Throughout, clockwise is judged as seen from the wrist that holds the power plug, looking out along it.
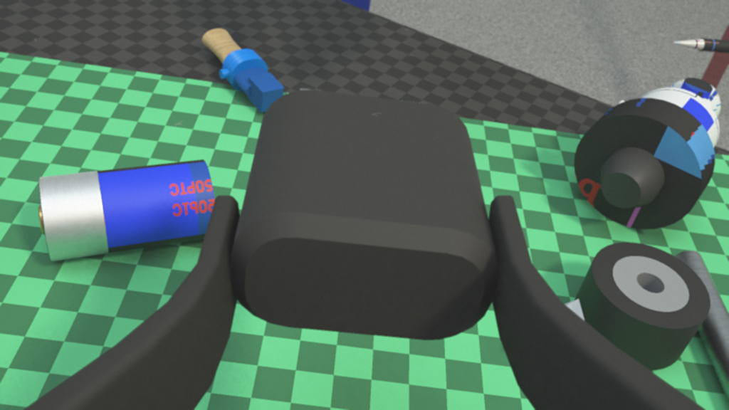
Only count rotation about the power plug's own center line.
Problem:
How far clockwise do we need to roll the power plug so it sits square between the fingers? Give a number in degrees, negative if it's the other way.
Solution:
-7.7
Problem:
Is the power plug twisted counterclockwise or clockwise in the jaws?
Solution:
Clockwise
